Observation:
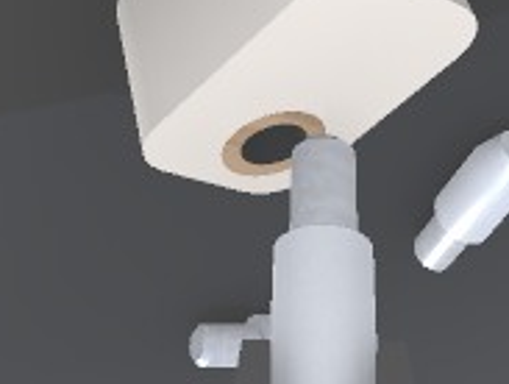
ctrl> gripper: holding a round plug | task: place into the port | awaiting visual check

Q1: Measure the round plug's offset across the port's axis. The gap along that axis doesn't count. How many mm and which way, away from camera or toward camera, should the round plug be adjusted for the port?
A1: 2.7 mm toward the camera.

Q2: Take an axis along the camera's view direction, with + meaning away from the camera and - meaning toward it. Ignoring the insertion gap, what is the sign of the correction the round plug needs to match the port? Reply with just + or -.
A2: -

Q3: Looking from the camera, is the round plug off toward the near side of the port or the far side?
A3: Far side

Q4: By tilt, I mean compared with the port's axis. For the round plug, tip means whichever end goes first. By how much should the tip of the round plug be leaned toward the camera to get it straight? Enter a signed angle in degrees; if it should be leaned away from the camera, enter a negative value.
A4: 3°

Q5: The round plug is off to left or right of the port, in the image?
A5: Right

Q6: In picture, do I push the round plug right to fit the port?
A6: No

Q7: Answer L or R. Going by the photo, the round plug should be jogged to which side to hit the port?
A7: L

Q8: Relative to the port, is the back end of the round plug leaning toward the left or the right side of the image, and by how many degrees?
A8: Toward the left side, 16 degrees

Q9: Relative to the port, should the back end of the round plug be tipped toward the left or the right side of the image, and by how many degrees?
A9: Toward the right side, 16 degrees

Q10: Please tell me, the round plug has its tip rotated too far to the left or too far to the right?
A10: Too far to the right.
